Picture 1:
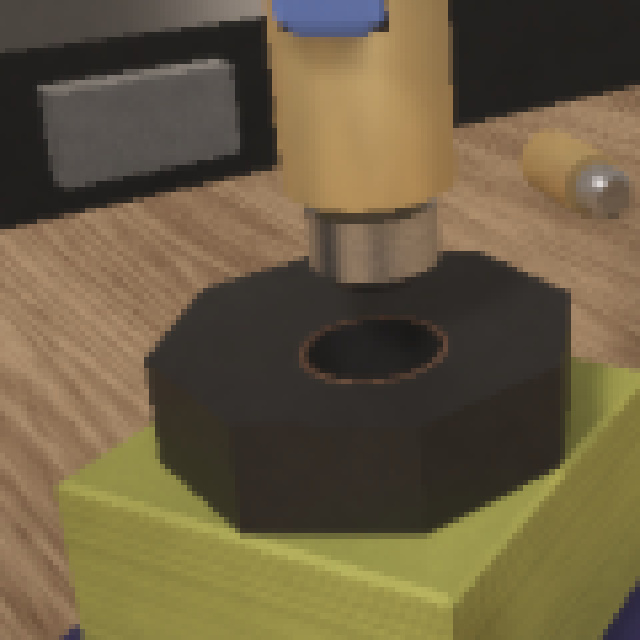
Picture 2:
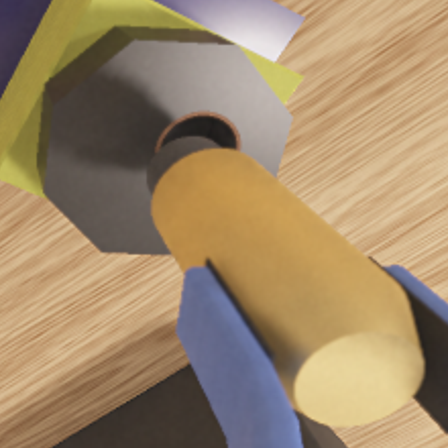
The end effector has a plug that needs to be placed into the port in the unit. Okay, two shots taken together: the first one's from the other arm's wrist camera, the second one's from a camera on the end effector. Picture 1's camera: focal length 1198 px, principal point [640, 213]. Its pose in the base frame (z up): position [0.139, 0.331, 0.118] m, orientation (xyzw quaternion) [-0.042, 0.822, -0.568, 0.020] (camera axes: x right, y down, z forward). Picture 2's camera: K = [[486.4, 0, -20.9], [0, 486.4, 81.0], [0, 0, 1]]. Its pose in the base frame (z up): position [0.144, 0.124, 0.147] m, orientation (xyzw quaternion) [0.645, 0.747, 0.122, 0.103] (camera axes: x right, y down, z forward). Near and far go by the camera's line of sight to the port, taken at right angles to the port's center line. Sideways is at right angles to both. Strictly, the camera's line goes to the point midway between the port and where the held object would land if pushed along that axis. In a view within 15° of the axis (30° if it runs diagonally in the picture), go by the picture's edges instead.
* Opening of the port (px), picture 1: [374, 348]
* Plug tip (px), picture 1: [376, 274]
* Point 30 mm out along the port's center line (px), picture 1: [359, 143]
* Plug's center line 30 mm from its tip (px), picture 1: [362, 69]
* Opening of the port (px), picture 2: [197, 150]
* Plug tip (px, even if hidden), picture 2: [182, 167]
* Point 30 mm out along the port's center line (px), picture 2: [267, 224]
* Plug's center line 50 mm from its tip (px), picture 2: [337, 355]
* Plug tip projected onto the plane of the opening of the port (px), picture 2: [169, 151]
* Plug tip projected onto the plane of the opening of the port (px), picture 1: [380, 326]
